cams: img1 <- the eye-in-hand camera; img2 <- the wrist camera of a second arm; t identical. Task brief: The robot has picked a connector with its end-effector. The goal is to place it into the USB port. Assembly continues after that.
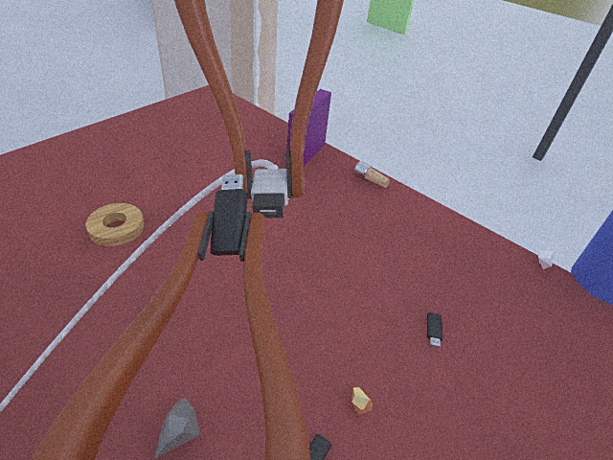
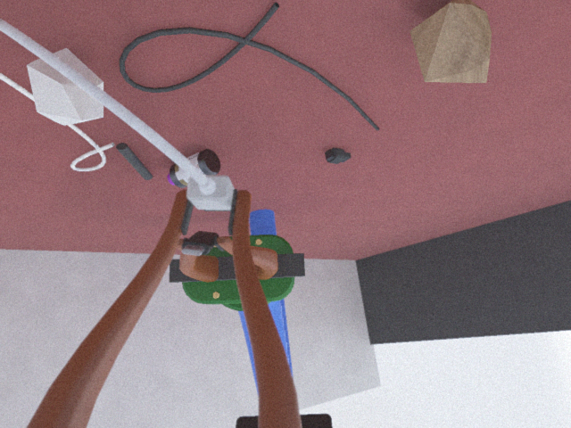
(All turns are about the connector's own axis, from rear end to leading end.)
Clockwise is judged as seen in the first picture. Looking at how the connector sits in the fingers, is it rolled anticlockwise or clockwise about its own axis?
anticlockwise
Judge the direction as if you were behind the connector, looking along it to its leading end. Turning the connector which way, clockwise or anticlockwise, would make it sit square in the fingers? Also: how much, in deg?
9.0 degrees clockwise
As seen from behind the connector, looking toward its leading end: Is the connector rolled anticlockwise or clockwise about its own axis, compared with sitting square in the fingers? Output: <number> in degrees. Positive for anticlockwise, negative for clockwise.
+9.0
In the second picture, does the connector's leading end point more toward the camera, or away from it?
toward
